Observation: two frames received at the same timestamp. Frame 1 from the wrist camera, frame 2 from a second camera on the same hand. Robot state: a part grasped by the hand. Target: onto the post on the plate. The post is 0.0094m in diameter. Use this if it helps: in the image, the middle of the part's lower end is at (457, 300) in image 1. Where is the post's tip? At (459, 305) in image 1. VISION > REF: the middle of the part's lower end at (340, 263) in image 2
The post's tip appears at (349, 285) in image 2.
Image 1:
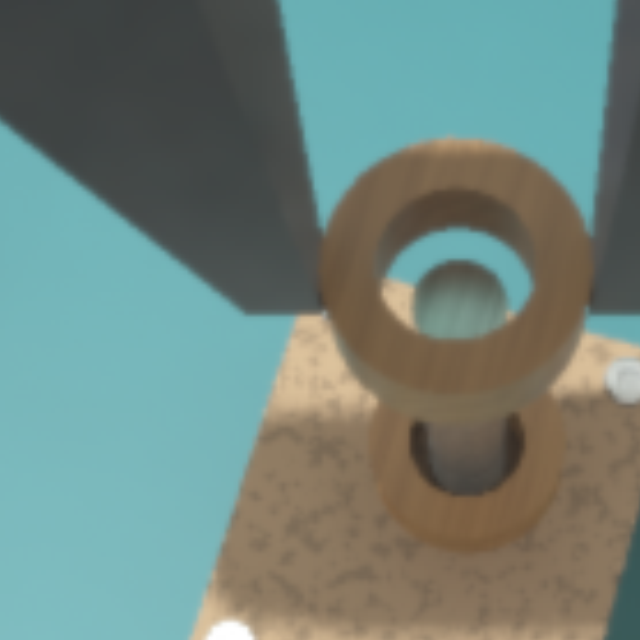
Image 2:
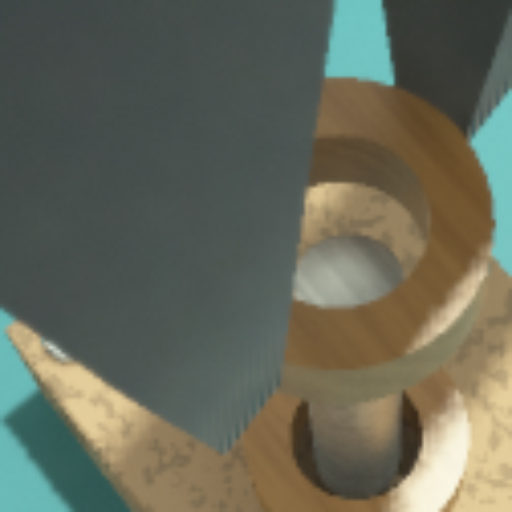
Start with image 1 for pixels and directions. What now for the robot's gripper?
It's lined up and straight, so slide it straight on.
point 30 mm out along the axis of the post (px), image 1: (452, 174)
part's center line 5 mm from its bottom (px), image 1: (456, 281)
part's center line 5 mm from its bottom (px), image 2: (339, 241)
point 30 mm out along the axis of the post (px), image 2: (342, 139)
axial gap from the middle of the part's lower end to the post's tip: 3.7 mm
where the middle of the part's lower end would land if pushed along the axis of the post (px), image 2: (341, 278)
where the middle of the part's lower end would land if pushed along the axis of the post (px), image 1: (458, 314)
